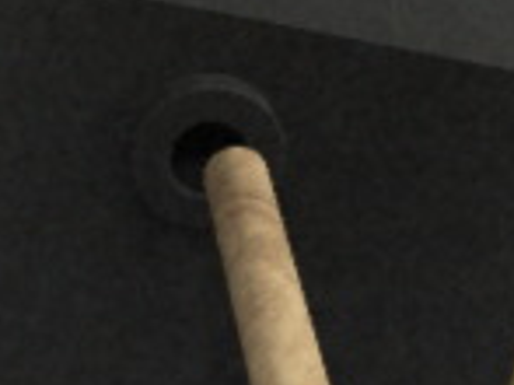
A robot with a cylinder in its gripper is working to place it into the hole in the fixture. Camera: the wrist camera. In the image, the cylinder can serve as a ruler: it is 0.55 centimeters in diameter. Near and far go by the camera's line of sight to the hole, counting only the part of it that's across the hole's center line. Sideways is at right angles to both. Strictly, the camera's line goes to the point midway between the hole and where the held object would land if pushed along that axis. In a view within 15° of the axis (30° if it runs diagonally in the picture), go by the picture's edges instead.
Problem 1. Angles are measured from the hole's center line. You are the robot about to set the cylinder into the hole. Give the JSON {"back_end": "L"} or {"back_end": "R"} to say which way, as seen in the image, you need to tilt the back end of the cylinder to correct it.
{"back_end": "R"}
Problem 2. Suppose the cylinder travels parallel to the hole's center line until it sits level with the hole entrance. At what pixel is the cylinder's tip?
(230, 163)
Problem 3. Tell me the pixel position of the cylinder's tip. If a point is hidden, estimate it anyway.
(235, 173)
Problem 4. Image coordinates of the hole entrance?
(208, 160)
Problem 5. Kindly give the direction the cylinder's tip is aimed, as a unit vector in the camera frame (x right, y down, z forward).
[-0.18, -0.54, 0.83]
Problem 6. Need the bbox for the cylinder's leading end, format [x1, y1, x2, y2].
[203, 145, 266, 201]
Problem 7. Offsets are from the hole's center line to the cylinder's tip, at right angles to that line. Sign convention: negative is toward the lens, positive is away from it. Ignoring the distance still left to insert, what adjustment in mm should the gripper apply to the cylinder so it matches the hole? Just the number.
-1.2
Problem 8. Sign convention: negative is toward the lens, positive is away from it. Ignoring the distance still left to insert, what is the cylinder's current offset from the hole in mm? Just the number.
1.2
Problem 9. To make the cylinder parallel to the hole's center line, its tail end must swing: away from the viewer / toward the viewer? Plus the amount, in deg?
Toward, 1 degree
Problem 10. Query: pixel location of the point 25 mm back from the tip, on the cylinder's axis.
(275, 331)
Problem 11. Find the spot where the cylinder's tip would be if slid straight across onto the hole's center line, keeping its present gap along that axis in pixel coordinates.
(213, 170)
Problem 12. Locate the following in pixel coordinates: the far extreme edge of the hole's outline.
(223, 191)
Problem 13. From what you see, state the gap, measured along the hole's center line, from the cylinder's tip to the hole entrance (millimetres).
2.1 mm
